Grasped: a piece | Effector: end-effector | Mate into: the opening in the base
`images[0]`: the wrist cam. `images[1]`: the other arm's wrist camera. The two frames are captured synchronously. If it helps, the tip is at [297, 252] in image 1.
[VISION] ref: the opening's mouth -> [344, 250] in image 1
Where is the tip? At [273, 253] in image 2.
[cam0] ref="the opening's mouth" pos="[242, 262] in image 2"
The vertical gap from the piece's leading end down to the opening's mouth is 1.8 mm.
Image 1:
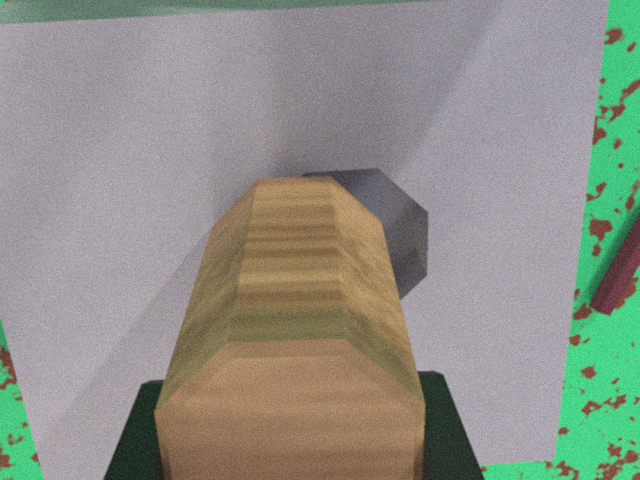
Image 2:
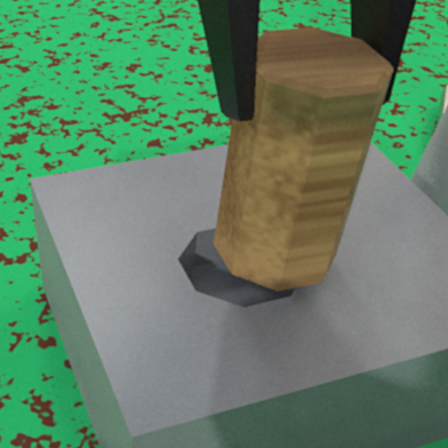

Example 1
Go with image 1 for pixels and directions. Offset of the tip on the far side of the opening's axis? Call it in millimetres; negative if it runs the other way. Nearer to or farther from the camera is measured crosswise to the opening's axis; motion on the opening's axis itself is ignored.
-1.6

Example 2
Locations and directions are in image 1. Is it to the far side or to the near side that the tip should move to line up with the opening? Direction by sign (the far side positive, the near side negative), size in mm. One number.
1.6

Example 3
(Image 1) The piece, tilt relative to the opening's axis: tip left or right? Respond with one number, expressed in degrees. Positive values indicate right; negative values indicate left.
2

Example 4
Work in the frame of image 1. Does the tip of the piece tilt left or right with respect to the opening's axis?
right

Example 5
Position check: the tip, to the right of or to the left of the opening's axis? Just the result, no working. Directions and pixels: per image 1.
left

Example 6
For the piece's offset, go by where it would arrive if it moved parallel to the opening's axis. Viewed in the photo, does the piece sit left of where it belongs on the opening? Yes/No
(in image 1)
Yes

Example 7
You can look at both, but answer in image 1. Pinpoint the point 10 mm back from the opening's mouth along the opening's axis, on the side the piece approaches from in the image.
[349, 276]

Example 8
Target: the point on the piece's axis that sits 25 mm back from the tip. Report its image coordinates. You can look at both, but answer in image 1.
[295, 326]

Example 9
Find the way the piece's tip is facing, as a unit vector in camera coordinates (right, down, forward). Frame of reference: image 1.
[-0.01, -0.41, 0.91]

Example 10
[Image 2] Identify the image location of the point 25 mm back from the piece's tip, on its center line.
[292, 170]

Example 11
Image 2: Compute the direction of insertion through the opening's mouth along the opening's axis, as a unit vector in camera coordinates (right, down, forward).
[-0.03, 0.71, 0.70]

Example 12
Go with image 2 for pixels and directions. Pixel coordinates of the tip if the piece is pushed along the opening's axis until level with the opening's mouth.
[273, 258]

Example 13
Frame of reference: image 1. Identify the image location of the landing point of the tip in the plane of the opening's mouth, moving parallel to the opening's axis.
[297, 248]
